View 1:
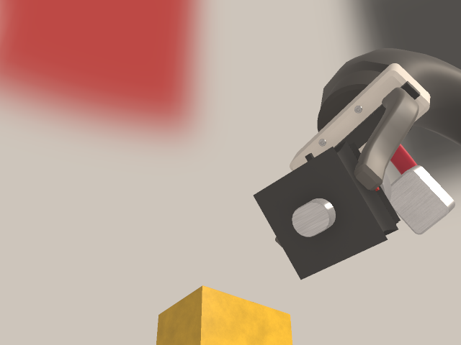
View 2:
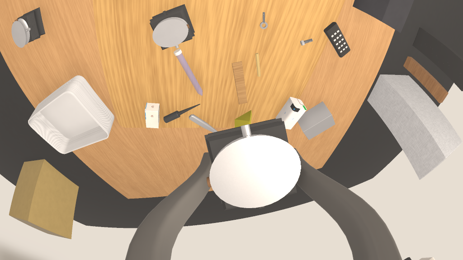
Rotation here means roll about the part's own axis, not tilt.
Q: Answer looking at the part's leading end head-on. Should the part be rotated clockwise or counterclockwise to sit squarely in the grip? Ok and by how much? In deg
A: counterclockwise, 10°

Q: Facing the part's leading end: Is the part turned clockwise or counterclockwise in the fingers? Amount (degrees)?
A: clockwise, 10°

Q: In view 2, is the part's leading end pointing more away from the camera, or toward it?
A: away
